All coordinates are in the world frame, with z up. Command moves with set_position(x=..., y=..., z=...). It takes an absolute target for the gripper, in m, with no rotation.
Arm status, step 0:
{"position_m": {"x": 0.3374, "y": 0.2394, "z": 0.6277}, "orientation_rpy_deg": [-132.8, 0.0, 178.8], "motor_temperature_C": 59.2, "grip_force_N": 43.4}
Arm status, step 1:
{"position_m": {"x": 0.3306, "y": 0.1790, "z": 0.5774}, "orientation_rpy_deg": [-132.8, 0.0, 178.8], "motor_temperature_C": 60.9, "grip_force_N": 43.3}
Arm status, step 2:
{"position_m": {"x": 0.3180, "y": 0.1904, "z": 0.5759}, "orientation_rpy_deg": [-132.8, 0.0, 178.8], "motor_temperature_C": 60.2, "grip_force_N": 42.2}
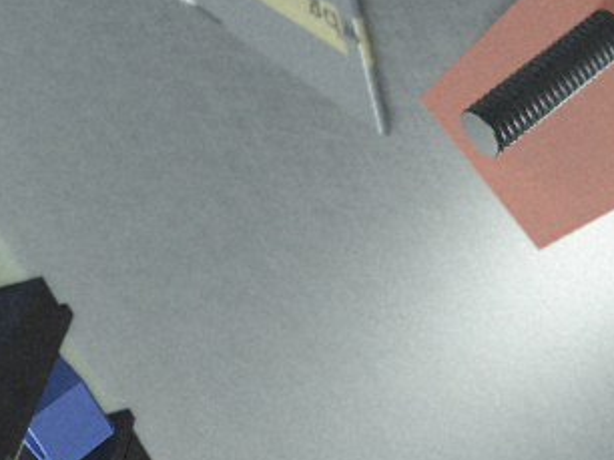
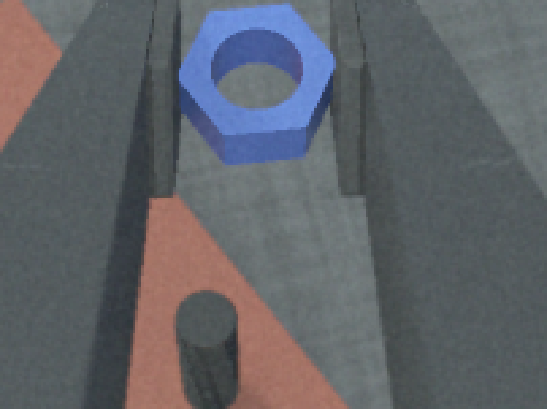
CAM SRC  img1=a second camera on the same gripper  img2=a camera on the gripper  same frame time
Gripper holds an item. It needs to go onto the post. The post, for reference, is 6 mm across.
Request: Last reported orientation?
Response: [-132.8, 0.0, 178.8]
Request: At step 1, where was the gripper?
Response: {"x": 0.3306, "y": 0.1790, "z": 0.5774}
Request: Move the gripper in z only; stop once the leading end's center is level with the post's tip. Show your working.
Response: Now at {"x": 0.3180, "y": 0.1904, "z": 0.5759}
Move by {"x": 0.0000, "y": 0.0000, "z": -0.0441}
x: 0.3180 + 0.0000 = 0.3180
y: 0.1904 + 0.0000 = 0.1904
z: 0.5759 - 0.0441 = 0.5318
Final answer: set_position(x=0.3180, y=0.1904, z=0.5318)
